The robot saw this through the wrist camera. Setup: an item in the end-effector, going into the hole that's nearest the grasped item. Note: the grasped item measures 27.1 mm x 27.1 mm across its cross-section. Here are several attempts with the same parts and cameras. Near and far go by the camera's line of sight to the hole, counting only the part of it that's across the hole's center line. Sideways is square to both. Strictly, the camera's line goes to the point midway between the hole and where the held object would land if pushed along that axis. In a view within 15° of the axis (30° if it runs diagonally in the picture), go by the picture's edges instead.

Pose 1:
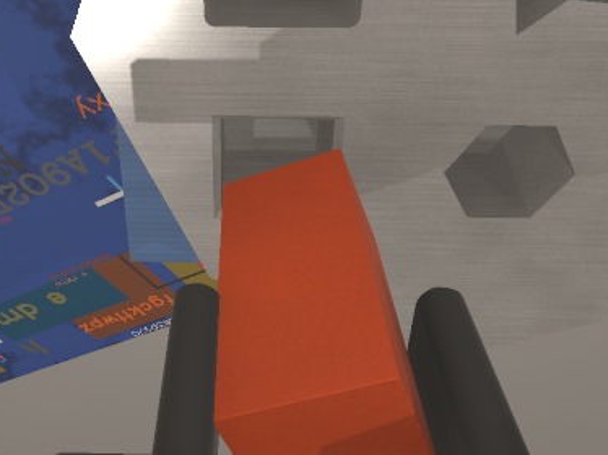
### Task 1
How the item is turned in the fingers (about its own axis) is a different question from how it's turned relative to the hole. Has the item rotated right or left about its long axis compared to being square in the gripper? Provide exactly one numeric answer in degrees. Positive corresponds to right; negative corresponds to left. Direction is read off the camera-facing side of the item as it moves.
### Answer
-21.9

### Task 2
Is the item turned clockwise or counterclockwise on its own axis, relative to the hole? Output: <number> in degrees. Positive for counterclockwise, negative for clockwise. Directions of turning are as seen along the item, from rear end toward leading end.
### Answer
+21.9

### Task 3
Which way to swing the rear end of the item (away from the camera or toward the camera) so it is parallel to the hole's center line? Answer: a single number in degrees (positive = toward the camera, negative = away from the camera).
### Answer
+0.1

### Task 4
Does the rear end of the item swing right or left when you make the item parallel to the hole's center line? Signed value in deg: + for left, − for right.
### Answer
0.0

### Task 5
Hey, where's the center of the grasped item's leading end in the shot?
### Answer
(300, 211)

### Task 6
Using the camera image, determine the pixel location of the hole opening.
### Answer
(276, 170)

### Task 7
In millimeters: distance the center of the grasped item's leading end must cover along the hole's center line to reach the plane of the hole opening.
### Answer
15.5 mm

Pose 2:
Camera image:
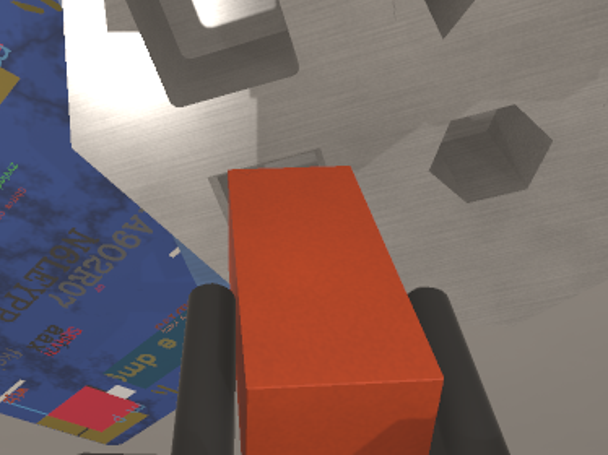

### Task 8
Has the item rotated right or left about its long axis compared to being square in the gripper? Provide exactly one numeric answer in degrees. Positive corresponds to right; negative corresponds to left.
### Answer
-0.1

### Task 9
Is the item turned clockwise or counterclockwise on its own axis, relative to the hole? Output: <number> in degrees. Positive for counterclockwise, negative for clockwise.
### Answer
-18.3

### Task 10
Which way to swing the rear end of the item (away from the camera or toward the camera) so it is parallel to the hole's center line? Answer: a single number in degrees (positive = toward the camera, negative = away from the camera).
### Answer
-2.7

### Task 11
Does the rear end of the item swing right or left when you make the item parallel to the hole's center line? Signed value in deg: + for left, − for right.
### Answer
+4.6

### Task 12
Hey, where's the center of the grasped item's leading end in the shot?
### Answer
(287, 217)

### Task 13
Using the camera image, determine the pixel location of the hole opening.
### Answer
(279, 207)

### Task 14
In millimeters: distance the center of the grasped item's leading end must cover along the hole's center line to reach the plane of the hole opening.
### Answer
25.2 mm

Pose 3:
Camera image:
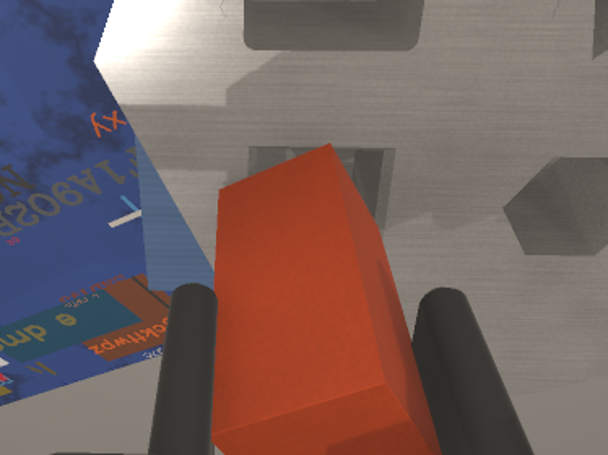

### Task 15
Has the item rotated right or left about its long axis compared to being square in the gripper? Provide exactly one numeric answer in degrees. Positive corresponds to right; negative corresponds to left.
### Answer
-28.5

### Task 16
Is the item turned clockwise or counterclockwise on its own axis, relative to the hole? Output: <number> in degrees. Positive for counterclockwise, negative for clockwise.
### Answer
+28.5

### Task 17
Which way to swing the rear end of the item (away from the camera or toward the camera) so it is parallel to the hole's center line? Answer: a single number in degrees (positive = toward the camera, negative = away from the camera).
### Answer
+2.1

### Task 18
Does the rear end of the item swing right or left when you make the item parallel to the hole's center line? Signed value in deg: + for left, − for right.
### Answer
0.0

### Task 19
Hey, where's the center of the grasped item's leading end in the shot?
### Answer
(299, 208)

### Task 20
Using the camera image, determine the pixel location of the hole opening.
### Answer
(317, 205)

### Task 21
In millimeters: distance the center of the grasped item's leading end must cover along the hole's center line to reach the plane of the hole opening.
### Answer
1.5 mm

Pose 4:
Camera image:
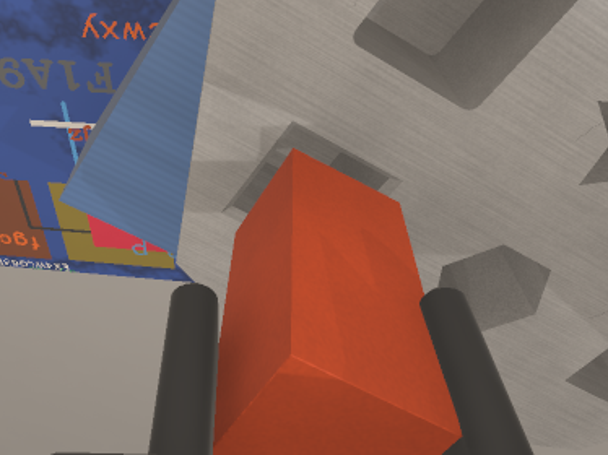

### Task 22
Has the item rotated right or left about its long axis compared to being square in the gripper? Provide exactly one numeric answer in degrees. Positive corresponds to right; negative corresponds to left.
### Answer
+27.7

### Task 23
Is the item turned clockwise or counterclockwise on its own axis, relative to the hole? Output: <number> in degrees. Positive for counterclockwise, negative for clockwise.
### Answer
+4.0

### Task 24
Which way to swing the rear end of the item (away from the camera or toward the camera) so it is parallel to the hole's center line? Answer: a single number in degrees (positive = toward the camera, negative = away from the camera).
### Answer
-3.8

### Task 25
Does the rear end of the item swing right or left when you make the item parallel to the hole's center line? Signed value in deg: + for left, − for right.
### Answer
-4.0

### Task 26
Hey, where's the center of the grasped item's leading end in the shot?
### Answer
(314, 217)

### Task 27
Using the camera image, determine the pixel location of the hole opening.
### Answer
(310, 197)

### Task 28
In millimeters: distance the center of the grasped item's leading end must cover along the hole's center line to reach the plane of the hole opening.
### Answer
10.0 mm

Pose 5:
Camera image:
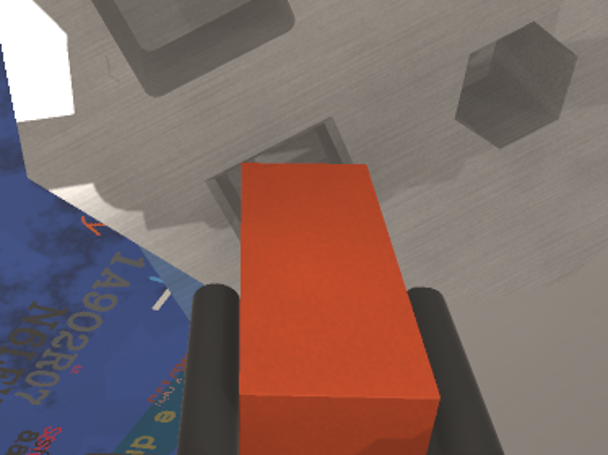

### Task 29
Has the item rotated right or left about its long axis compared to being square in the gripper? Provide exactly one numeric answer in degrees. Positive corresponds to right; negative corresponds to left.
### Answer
0.0

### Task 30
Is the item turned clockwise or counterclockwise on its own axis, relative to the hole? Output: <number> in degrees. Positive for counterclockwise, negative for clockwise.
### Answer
-24.5

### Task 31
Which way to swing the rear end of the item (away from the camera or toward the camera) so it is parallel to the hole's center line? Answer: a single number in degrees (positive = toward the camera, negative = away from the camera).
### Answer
+0.1

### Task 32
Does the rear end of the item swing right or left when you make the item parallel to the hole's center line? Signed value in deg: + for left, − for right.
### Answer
-12.8

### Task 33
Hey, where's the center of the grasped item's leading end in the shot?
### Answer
(300, 211)

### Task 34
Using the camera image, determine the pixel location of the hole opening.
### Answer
(295, 200)

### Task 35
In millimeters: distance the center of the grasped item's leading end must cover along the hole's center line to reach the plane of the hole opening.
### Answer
4.1 mm
